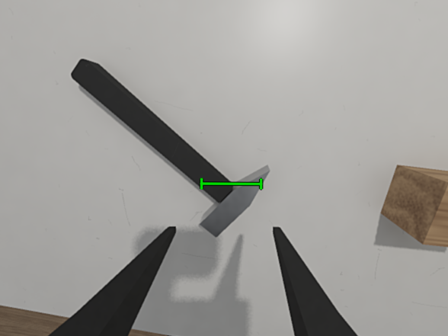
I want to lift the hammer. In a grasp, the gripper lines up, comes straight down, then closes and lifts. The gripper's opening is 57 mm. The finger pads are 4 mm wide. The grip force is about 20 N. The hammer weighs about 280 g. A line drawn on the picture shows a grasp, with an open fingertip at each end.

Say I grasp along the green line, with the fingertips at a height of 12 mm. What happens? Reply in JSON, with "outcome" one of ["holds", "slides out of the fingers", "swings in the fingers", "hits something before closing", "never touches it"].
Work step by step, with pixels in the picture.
Open fingertips: (201, 183) and (261, 184)
Way in: a finger hits the hammer at (197, 183).
Answer: {"outcome": "hits something before closing"}
